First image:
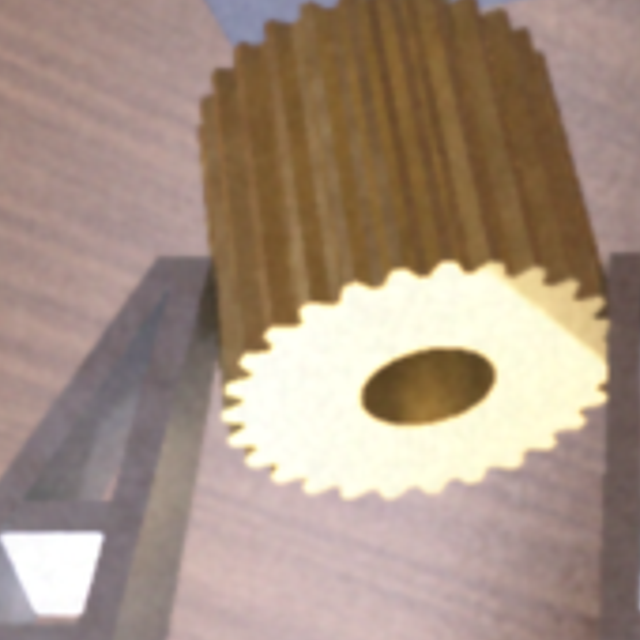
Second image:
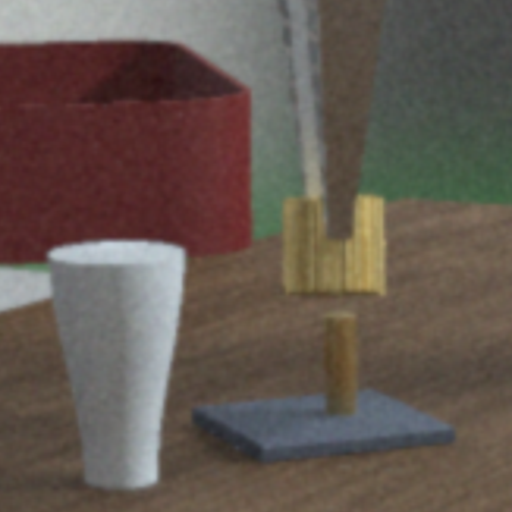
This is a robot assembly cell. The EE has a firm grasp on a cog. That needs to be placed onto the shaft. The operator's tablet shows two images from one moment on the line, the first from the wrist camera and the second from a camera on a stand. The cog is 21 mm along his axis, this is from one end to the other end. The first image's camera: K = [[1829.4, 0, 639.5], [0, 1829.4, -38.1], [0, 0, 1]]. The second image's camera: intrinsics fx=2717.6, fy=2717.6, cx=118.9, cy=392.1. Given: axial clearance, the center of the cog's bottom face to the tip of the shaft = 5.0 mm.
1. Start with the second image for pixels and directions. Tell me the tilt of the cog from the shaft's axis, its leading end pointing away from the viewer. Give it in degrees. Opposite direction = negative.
-14.0
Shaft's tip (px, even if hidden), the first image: (388, 67)
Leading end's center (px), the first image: (377, 110)
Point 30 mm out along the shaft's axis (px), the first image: (330, 467)
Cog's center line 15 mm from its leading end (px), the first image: (412, 301)
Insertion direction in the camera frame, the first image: [0.00, -0.68, 0.73]
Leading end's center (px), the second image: (334, 293)
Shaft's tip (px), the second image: (339, 315)
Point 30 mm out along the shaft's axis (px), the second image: (339, 182)
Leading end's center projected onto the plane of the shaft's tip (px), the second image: (334, 315)
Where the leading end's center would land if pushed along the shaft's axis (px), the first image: (385, 54)
